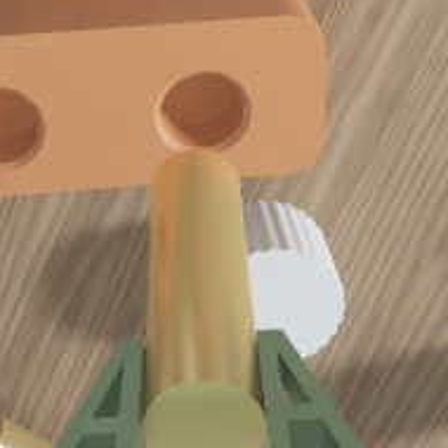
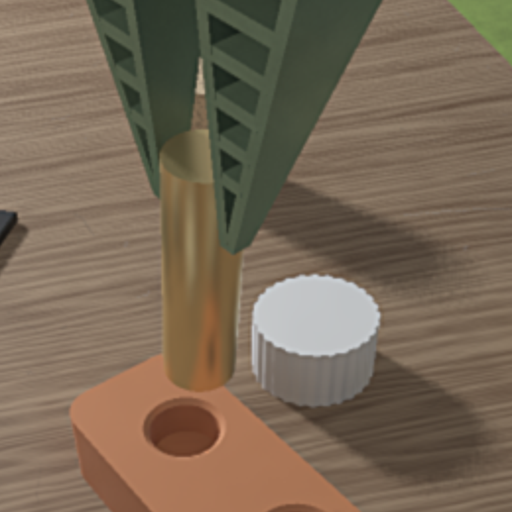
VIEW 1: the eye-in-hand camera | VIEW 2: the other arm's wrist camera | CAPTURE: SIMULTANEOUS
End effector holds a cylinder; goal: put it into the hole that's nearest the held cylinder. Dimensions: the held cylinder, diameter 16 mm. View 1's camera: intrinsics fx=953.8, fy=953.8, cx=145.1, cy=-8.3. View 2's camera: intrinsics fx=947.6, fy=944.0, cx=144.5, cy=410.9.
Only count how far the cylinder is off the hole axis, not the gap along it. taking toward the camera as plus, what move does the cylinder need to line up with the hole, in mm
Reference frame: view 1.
+1.9 mm
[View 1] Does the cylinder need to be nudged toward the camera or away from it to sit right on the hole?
Toward it
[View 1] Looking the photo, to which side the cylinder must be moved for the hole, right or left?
Right
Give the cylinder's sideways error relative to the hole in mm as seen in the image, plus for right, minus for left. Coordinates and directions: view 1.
-4.2 mm
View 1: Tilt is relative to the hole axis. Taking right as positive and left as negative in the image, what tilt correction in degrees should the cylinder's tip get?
-5°
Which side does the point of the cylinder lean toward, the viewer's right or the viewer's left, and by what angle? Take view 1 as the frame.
The viewer's right, 5°
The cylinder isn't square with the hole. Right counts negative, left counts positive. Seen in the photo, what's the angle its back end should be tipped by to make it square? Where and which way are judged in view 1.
-5°
